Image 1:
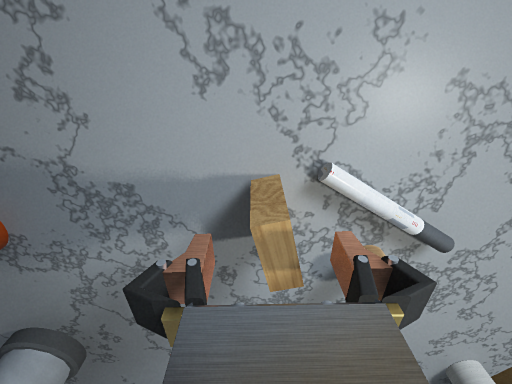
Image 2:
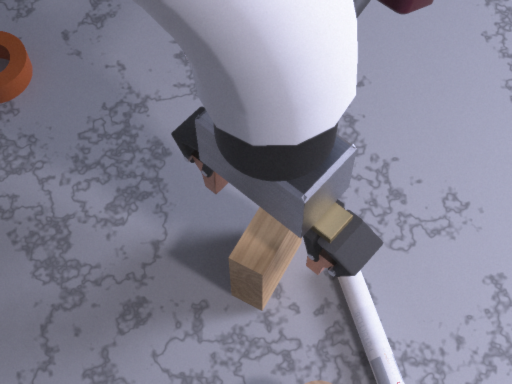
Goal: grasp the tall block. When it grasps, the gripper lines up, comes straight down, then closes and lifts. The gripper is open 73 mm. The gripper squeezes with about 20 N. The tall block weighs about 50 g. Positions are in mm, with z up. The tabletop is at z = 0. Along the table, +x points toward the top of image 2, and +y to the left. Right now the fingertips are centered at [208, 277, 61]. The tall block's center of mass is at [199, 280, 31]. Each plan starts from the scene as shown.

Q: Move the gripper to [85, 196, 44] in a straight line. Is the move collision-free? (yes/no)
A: no

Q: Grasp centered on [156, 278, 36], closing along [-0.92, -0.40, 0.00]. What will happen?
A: A finger hits the tall block on the way in.

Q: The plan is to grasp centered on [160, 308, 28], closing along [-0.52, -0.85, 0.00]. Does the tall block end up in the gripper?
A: No.

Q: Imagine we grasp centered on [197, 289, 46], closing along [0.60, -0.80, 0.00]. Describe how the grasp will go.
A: A finger hits the tall block on the way in.

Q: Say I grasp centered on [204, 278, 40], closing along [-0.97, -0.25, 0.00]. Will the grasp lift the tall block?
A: Yes

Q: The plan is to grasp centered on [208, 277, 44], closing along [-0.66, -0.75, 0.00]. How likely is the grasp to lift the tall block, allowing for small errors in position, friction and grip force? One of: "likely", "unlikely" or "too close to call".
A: likely

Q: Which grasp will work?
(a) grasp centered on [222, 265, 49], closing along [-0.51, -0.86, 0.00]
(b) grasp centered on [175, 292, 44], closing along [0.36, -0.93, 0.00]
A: (a)

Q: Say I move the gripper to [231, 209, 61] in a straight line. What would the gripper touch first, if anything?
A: Nothing
